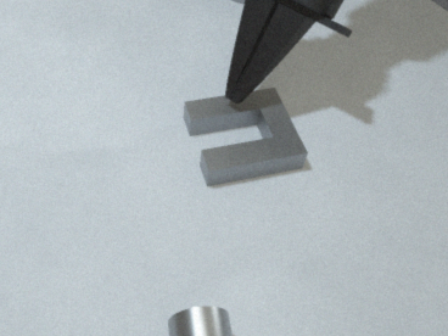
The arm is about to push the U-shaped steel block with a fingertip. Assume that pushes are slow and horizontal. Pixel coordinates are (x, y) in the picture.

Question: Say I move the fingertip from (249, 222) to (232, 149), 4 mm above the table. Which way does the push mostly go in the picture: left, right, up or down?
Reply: up

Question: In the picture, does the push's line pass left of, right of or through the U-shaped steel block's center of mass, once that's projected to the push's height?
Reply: Left of it

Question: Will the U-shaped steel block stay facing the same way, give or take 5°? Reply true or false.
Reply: false
